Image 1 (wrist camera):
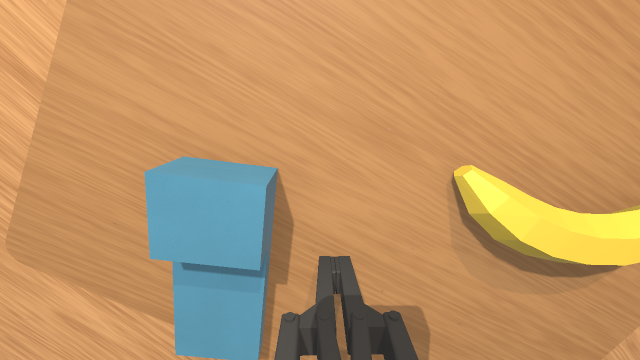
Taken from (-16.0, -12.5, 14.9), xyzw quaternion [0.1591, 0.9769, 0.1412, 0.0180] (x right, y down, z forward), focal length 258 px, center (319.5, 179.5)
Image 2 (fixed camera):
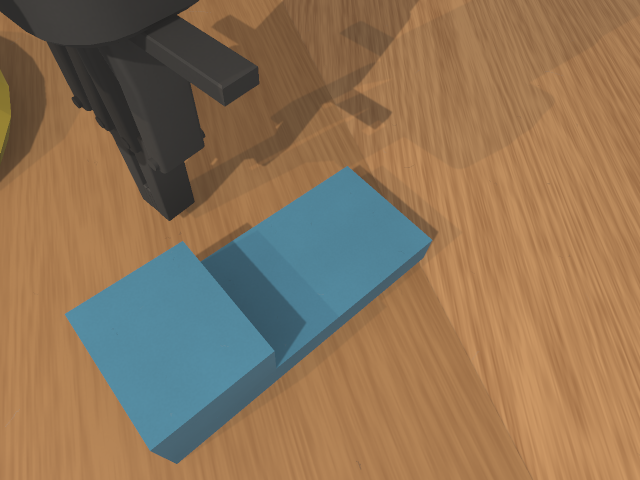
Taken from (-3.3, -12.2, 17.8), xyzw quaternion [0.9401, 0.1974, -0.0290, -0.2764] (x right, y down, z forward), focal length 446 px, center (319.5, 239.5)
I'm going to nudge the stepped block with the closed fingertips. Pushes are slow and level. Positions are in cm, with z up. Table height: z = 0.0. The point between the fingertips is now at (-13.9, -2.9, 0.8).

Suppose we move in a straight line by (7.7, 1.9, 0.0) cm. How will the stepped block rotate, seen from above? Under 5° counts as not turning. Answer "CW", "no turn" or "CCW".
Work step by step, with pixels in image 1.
The push goes from (334, 266) to (233, 321).
In image 1, it goes mostly left.
The center of mass is at (221, 253). Projected to the push's height, it's at (224, 248).
The push's line passes below the center of mass.
Pushing left, below the center of mass, turns it clockwise.
Answer: CW

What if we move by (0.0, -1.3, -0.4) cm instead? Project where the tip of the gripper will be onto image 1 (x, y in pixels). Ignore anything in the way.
(327, 245)

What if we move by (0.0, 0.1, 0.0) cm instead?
(334, 268)
